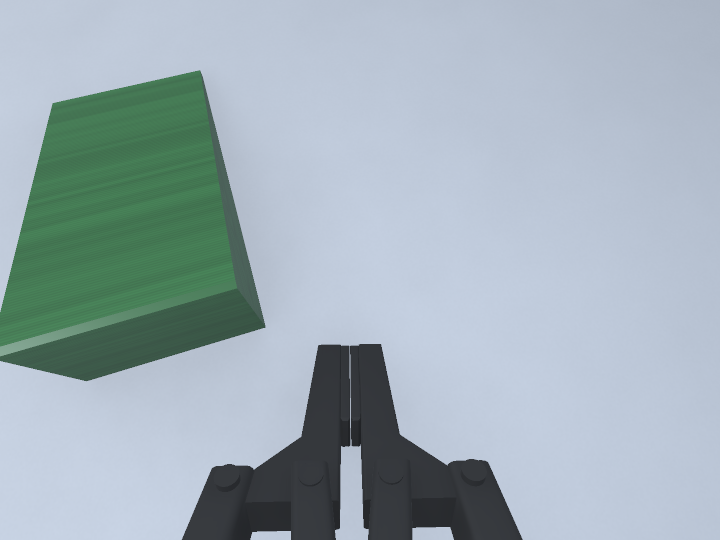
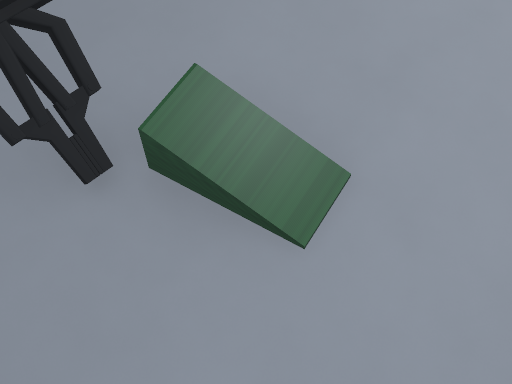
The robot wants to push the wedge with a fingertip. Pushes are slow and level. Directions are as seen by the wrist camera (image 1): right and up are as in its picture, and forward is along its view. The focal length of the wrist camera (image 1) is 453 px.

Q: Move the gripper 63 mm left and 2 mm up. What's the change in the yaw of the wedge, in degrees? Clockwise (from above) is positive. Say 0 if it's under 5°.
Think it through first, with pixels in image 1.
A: The push goes from (349, 358) to (107, 349).
In image 1, it goes mostly left.
The center of mass is at (142, 228). Projected to the push's height, it's at (151, 237).
The push's line passes below the center of mass.
Pushing left, below the center of mass, turns it clockwise.
Answer: 12

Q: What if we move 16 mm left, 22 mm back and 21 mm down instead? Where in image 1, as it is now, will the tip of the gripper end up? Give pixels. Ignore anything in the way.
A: (270, 478)

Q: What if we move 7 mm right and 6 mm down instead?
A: (377, 379)

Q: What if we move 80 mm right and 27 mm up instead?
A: (655, 256)
